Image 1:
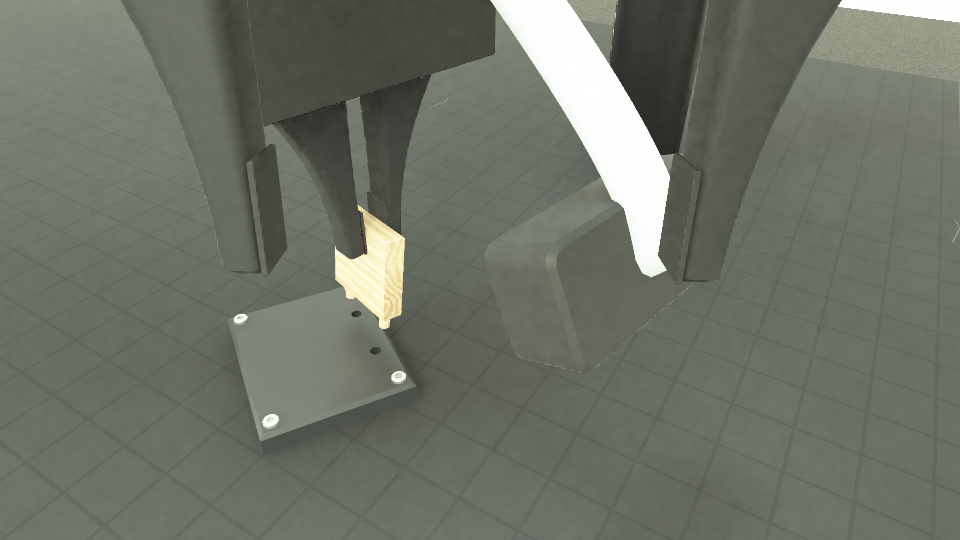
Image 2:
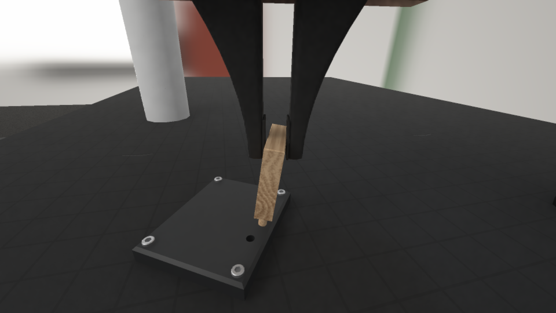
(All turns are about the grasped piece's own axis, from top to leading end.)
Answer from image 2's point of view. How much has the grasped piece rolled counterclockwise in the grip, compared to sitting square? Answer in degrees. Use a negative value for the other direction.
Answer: -4.0

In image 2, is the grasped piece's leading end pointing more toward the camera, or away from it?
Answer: away

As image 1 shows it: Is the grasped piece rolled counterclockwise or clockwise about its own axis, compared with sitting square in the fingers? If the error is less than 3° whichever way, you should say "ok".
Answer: clockwise

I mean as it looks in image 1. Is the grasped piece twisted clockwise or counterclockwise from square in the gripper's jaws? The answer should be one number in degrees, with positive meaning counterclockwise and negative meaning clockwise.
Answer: -4.0

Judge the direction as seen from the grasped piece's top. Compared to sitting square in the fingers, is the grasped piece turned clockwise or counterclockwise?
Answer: clockwise
